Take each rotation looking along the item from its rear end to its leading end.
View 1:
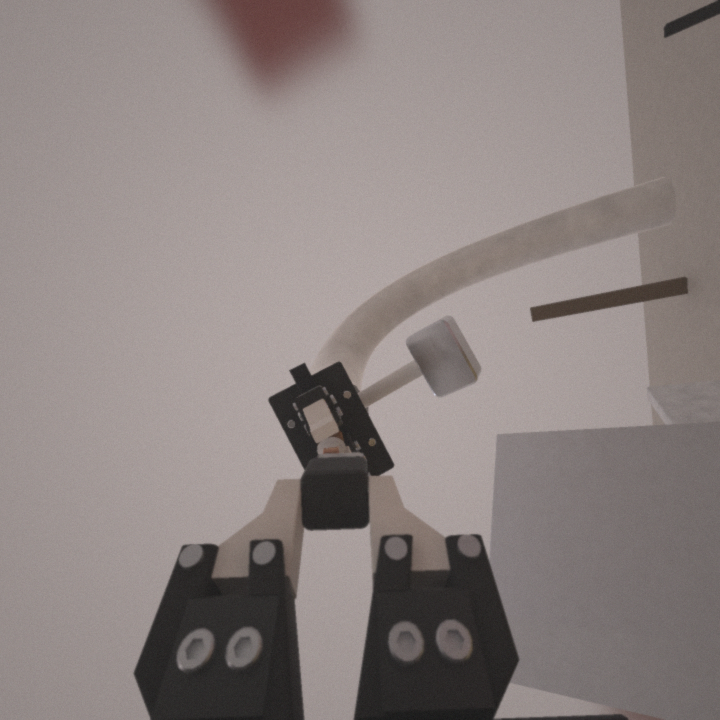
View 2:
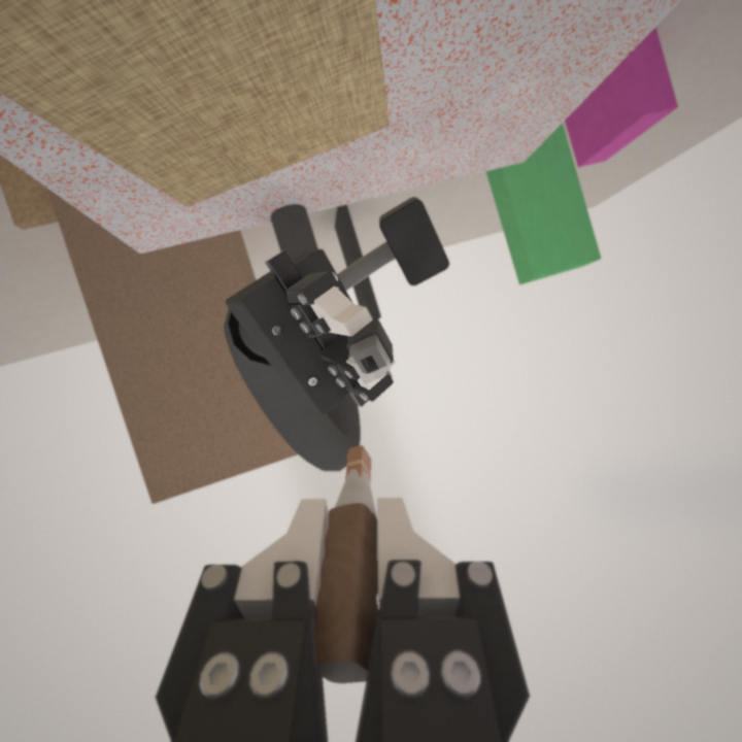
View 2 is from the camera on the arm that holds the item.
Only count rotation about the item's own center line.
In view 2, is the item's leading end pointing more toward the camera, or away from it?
away
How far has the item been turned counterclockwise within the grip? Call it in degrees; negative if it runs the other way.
22
